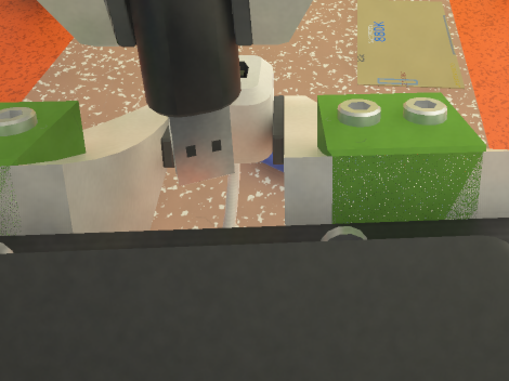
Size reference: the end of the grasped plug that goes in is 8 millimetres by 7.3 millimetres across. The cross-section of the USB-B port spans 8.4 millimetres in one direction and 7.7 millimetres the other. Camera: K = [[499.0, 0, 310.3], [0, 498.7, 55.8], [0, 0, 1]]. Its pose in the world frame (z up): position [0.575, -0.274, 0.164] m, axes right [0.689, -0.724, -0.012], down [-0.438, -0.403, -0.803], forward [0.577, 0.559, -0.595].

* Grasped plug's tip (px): (203, 165)
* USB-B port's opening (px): (228, 69)
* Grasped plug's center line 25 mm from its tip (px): (184, 9)
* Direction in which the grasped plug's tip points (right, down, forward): [0.00, 0.90, 0.44]
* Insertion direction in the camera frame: [0.00, 0.90, 0.44]
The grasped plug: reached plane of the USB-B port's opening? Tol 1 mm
Yes
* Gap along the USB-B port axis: 0 mm
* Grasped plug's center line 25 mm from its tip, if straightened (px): (184, 9)
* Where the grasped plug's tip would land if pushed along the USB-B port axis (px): (203, 166)
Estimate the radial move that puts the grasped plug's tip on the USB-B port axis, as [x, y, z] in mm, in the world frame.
[21.9, 22.3, -5.9]
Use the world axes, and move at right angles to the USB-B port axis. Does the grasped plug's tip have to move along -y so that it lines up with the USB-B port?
No
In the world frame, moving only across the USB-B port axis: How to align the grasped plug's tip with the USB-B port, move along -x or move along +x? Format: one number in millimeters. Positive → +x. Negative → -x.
22
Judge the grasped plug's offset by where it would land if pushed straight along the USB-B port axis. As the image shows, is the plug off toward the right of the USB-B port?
No
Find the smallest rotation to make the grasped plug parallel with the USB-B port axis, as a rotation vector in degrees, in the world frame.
[0, 0, 0]
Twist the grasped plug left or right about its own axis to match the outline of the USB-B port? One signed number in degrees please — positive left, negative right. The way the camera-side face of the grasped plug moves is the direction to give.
20
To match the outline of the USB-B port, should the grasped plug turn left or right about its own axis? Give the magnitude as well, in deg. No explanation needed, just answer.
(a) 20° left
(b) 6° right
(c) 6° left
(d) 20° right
a
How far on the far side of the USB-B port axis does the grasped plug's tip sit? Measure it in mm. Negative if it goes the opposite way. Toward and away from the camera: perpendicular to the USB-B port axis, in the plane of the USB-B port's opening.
-31
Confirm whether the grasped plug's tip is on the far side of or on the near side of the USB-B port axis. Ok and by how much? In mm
Near side, 31 mm
